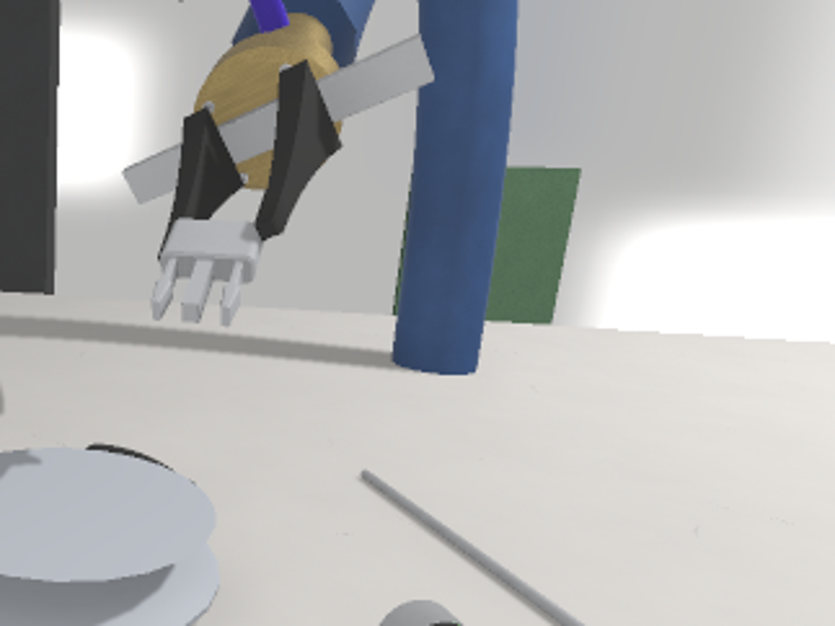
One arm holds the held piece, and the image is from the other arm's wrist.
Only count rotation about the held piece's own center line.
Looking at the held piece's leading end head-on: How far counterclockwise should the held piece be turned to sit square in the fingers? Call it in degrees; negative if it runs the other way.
25
